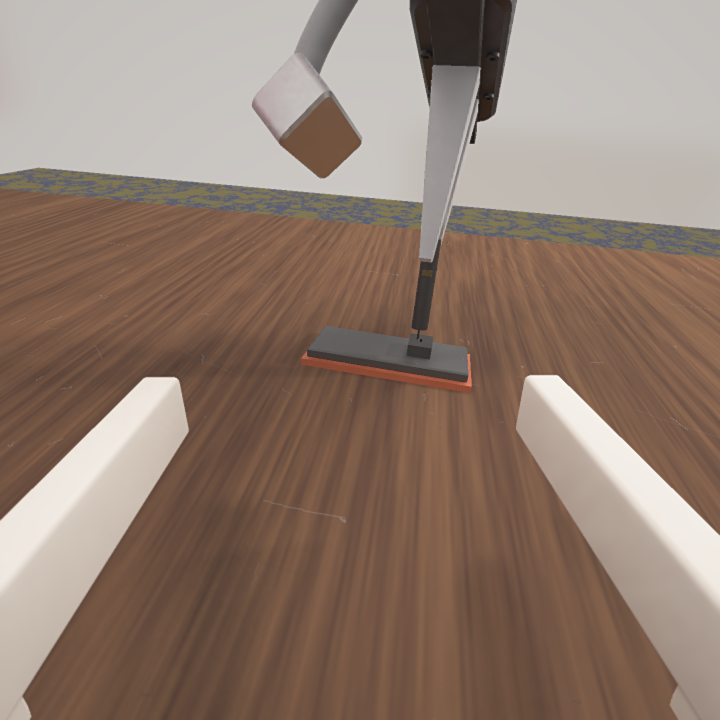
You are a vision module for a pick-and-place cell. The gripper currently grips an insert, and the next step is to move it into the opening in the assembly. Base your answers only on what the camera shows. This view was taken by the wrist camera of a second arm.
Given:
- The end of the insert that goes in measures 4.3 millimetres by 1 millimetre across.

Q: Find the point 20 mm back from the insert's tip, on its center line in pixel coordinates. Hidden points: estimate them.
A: (423, 299)

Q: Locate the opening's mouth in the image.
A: (420, 340)

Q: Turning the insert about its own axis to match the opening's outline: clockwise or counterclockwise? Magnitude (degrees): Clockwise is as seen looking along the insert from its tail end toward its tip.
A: Unclear from this view: probably between 30° clockwise and 24° counterclockwise. A closer look or another angle would help.

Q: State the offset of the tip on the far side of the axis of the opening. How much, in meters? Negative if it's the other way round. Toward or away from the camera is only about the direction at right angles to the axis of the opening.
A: -0.009

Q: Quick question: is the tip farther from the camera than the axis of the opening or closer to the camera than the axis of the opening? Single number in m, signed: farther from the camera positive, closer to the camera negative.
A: -0.009

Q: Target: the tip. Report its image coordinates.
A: (417, 338)

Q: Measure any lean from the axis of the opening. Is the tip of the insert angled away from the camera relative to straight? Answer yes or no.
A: no

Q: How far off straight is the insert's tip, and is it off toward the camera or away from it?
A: 5°, toward the camera

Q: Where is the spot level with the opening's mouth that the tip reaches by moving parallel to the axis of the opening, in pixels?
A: (416, 347)

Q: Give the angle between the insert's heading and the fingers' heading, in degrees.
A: 12

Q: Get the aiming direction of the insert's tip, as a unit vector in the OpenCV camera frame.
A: [-0.09, 0.92, 0.38]

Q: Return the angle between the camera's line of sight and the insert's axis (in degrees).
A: 71
